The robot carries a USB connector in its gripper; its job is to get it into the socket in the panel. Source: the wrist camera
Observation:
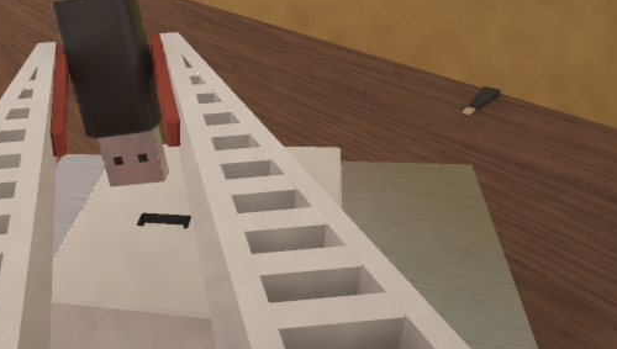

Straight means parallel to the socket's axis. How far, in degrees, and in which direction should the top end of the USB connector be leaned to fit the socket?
5.1° to the right
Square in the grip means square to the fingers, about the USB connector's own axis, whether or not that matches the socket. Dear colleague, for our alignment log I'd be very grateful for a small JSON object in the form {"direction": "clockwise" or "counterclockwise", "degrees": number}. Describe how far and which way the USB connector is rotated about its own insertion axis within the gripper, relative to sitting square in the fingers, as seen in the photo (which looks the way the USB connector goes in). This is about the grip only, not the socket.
{"direction": "clockwise", "degrees": 18.7}
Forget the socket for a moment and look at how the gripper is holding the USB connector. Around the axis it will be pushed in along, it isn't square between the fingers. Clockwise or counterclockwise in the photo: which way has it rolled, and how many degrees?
clockwise, 18.7 degrees
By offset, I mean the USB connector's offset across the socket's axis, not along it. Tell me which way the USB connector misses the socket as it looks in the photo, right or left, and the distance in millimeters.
Left, 4 millimeters
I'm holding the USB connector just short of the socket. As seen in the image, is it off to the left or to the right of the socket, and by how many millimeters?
To the left, 4 mm
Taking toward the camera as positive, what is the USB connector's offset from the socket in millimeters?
15 mm
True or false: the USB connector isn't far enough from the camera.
True
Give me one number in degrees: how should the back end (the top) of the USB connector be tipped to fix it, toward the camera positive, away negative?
+9.0°
